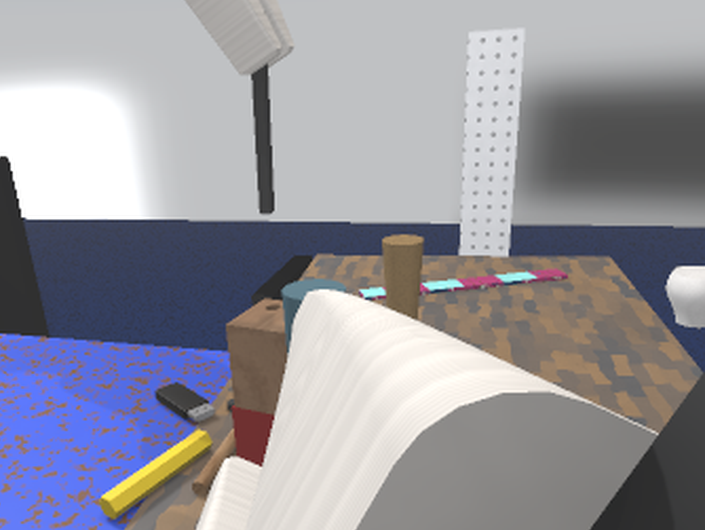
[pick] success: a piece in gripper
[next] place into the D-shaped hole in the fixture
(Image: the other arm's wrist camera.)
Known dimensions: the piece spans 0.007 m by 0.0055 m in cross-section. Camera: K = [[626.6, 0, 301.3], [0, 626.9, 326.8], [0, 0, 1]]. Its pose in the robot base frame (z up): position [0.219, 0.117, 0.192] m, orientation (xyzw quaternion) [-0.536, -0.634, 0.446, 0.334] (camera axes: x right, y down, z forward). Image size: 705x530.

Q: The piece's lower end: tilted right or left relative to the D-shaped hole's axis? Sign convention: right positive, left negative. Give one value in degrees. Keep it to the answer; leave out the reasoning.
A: -1.4
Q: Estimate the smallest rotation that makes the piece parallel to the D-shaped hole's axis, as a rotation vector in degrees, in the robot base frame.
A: [2, -4, 0]
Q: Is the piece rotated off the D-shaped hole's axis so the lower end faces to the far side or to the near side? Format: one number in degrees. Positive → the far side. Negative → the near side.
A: 4.1
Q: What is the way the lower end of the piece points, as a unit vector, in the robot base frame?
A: [-0.06, -0.04, -1.00]
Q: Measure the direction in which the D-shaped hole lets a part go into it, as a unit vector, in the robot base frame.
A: [0.00, 0.00, -1.00]
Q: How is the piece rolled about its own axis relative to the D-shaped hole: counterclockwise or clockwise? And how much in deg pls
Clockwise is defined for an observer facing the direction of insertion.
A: Hard to tell from this view: probably between 28.0° clockwise and 30.0° counterclockwise. A closer look or another angle would help.
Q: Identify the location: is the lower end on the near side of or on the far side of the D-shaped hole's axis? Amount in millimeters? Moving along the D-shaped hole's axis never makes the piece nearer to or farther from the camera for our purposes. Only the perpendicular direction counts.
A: Hard to tell from this view: probably between 8.0 mm to the near side and 3.0 mm to the far side. A closer look or another angle would help.
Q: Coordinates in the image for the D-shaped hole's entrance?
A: [274, 307]
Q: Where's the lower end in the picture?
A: [267, 212]
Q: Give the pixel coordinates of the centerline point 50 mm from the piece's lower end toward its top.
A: [261, 83]
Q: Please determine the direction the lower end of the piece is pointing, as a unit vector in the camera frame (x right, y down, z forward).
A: [0.03, 0.90, 0.44]
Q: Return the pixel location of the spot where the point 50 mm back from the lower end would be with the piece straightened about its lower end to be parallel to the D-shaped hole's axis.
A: [257, 82]
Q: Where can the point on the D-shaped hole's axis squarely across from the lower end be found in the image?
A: [266, 212]
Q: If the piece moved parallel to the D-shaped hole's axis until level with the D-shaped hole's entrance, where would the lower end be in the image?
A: [275, 307]
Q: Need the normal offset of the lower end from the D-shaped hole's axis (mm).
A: 0.6 mm
